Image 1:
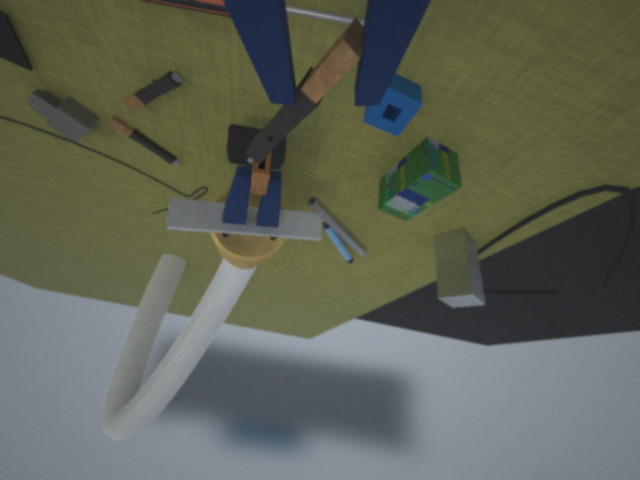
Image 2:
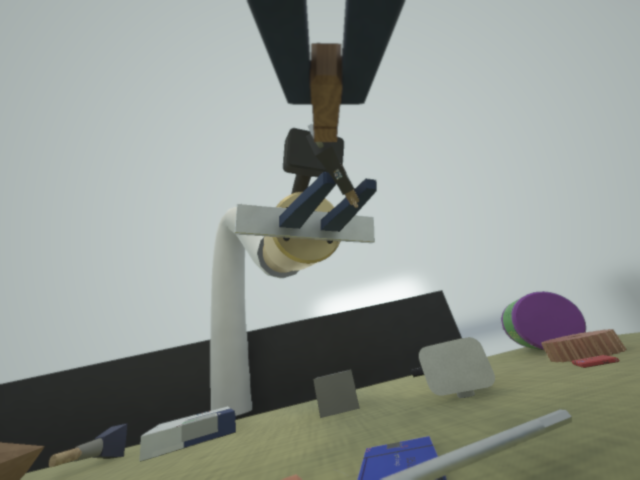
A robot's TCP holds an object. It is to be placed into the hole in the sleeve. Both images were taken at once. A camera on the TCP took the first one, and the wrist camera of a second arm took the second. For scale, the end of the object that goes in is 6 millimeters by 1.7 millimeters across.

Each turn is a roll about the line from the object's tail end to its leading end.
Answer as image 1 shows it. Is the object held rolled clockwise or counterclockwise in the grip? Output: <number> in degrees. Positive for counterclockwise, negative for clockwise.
-23.9
